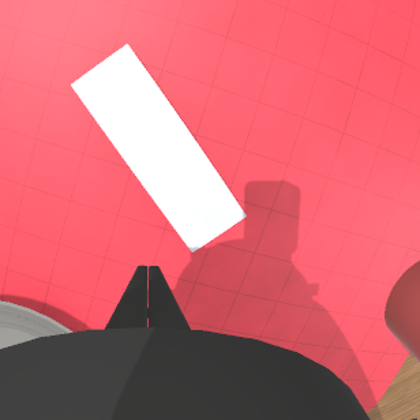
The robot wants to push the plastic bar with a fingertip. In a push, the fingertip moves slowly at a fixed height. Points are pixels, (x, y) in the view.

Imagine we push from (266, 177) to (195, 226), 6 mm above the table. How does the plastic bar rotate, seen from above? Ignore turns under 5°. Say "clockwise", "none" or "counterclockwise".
clockwise

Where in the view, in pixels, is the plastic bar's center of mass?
(161, 150)
